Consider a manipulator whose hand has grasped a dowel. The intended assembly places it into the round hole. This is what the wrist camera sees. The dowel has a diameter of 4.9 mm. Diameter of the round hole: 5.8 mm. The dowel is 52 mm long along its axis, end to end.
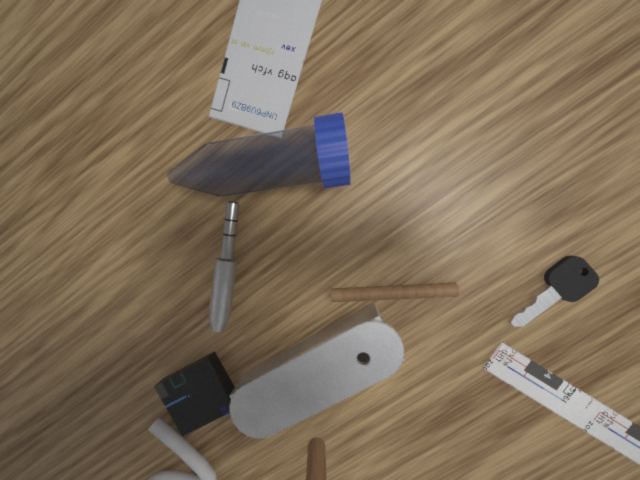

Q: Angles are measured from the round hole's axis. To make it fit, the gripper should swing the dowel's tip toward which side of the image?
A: Right
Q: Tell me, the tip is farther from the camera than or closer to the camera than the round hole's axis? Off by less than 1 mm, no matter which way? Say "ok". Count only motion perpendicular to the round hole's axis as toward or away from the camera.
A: Farther
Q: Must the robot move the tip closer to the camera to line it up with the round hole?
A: Yes
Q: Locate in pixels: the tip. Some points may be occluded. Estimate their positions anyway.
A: (316, 444)
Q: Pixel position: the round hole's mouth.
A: (363, 359)
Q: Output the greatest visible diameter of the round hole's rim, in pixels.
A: 13 px
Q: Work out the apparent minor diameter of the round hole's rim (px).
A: 12 px
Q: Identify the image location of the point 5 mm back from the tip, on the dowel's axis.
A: (316, 459)
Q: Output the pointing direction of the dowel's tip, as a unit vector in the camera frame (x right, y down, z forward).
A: [-0.01, 0.00, 1.00]
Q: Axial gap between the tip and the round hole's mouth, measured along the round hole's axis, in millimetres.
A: 43.9 mm
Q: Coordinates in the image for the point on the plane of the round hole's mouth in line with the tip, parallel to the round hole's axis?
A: (326, 361)
